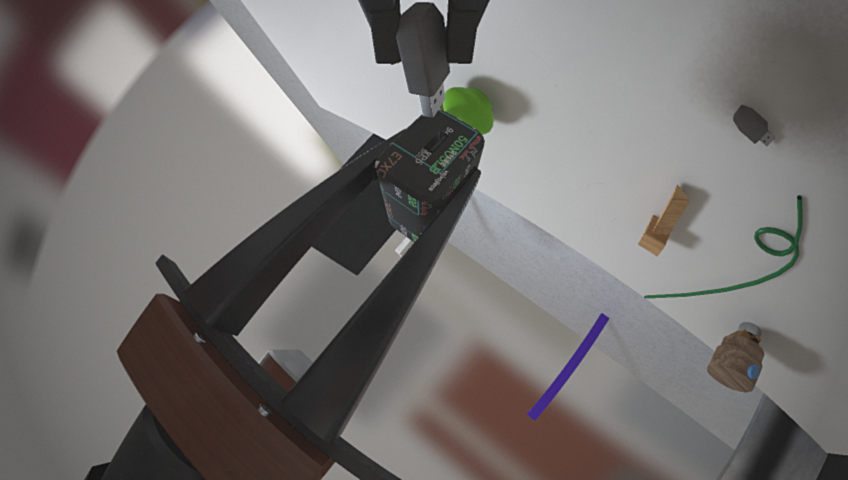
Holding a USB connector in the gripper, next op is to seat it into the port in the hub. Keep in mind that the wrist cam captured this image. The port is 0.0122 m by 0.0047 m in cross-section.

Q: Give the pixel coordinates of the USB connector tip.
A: [434, 107]
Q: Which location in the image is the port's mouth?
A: [436, 141]
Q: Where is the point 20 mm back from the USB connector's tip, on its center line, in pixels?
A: [427, 64]
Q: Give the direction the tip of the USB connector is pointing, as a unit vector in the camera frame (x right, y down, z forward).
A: [0.14, 0.42, 0.89]
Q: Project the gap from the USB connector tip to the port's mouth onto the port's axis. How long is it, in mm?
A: 16.6 mm
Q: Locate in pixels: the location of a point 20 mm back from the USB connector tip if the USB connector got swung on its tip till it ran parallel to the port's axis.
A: [435, 67]
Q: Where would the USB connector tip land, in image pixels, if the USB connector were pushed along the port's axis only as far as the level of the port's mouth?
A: [433, 133]
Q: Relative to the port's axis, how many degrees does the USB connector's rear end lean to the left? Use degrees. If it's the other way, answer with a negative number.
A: 8
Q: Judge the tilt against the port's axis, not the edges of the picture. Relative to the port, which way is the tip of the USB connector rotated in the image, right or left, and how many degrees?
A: Right, 8 degrees
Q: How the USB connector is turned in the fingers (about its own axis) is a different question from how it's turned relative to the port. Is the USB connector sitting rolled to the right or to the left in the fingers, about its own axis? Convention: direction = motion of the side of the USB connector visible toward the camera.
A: left
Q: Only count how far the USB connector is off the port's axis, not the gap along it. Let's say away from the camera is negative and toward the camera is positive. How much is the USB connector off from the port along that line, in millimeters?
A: -4.0 mm
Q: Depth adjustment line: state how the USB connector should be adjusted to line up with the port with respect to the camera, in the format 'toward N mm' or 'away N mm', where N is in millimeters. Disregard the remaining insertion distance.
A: toward 4.0 mm
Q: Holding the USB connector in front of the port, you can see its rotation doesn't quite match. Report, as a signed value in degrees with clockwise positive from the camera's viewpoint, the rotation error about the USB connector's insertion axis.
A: -13 degrees
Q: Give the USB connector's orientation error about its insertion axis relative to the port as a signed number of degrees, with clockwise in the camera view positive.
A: -13°
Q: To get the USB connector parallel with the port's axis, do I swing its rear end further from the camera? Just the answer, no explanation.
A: no
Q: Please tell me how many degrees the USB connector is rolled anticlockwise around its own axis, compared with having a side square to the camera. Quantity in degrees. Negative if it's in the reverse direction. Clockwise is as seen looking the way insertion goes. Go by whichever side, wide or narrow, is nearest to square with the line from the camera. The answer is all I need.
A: -29
